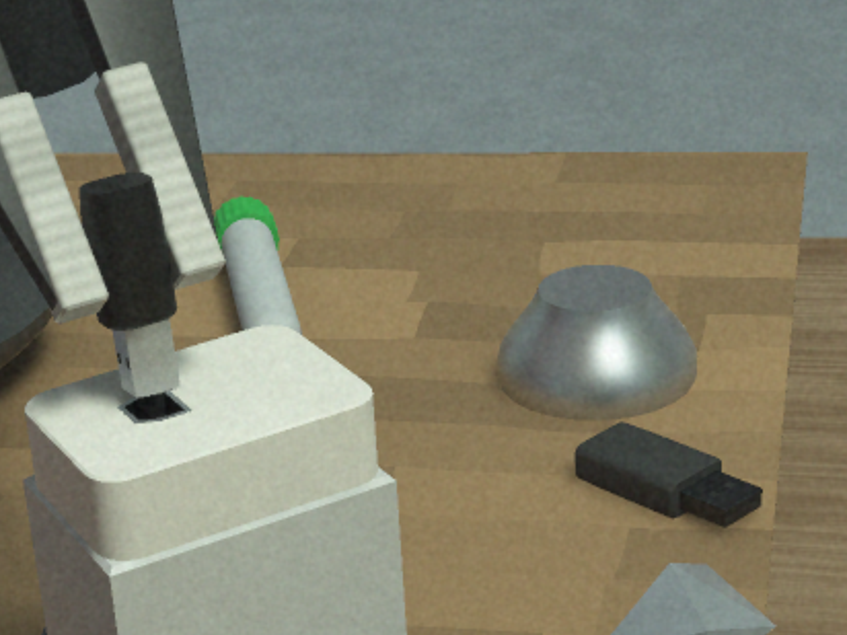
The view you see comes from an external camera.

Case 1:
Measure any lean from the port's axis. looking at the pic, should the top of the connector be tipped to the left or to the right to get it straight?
right

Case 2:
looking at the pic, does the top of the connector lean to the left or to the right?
left

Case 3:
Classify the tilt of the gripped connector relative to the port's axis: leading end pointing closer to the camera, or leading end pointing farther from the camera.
closer

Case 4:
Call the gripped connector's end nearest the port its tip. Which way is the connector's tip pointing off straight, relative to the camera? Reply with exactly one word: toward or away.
toward

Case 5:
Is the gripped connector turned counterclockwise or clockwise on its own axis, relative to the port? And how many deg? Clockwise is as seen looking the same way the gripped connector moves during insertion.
0.0°
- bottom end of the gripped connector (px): [149, 388]
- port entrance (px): [152, 407]
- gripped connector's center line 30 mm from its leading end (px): [119, 208]
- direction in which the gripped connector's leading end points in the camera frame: [0.16, 0.92, 0.35]
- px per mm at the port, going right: 6.2
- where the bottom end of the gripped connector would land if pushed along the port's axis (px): [152, 407]
